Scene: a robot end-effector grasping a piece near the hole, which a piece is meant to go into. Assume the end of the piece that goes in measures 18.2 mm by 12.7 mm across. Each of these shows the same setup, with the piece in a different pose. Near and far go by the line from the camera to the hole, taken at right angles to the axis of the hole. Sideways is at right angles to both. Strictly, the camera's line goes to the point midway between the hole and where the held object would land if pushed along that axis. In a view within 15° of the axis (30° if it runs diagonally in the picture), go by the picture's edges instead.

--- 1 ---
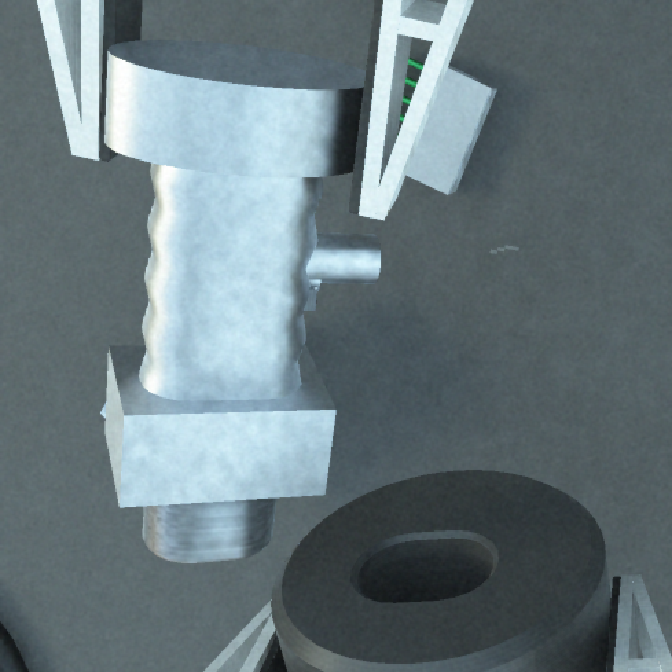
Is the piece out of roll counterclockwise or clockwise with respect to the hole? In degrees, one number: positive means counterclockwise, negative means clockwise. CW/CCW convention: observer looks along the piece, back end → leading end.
+26
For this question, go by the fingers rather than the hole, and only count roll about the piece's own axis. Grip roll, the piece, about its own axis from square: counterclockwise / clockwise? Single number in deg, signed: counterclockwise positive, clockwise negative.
+26

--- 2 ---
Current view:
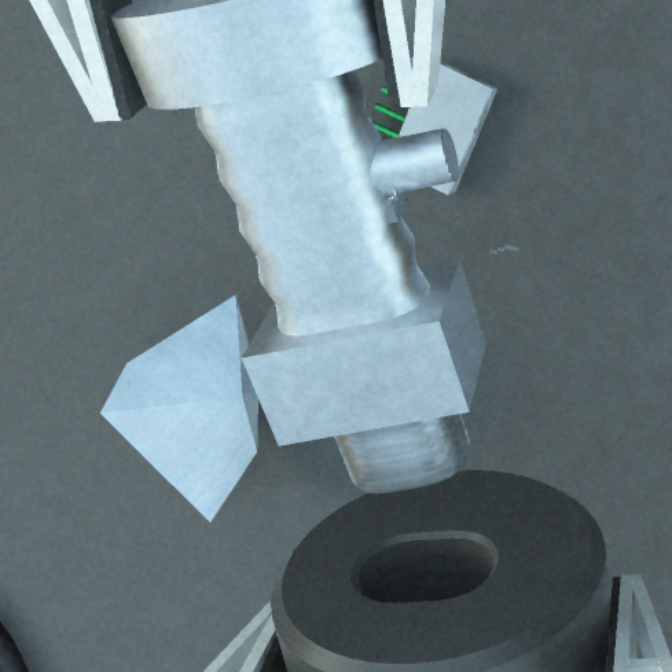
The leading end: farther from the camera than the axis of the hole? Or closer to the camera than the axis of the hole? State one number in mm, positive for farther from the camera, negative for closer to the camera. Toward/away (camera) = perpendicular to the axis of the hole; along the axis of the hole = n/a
+2.2
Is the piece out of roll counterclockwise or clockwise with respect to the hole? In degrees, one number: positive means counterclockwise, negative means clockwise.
0
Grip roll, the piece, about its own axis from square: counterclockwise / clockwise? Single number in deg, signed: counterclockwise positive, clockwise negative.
0

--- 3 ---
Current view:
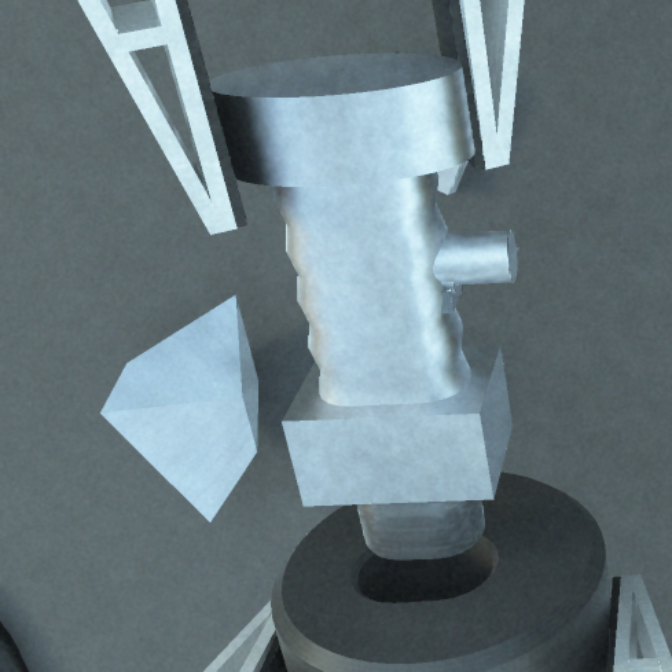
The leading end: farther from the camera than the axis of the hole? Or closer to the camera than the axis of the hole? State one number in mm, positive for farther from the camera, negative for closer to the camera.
+1.5
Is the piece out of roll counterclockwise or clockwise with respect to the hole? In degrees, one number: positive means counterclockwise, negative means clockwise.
-2
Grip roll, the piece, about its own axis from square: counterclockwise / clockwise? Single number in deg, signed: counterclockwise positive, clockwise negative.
-26

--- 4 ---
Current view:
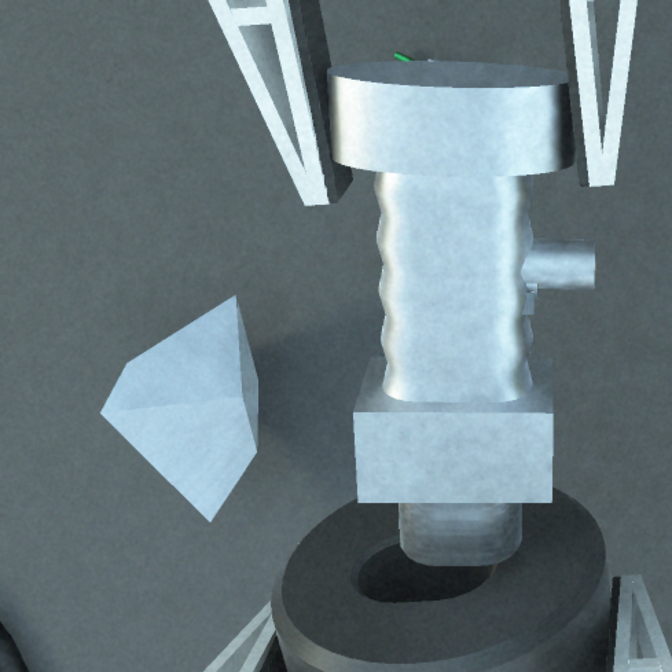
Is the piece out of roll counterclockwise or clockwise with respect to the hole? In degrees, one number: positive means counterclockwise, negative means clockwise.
+5
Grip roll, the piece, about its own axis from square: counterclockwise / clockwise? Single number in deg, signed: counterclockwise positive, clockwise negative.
+5

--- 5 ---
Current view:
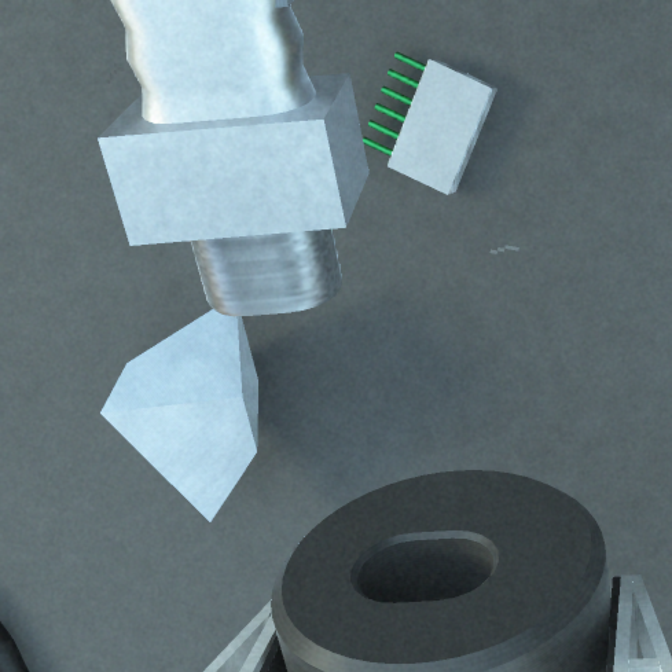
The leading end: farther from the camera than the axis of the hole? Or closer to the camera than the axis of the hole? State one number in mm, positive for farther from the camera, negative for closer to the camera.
+6.9
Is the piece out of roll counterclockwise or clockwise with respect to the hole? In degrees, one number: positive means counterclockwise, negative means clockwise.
+3

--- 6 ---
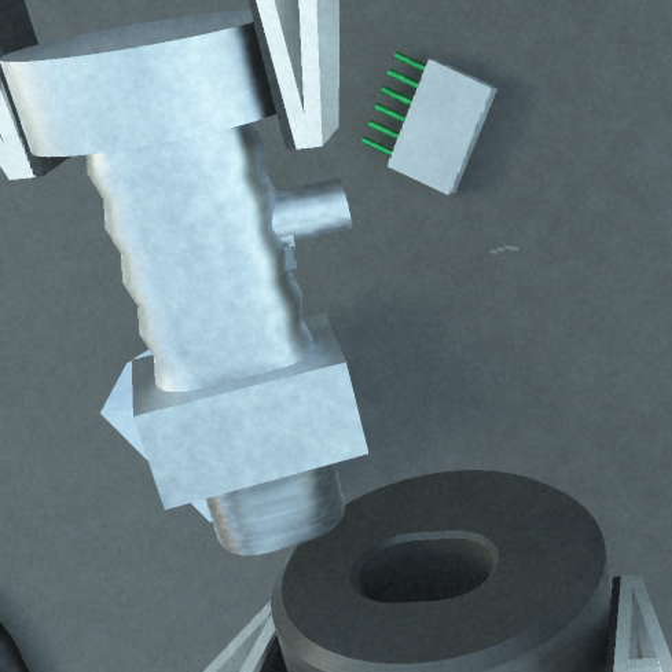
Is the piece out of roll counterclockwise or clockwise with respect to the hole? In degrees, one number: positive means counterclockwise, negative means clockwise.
+22
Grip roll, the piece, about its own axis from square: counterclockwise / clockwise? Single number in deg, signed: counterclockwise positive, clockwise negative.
+22
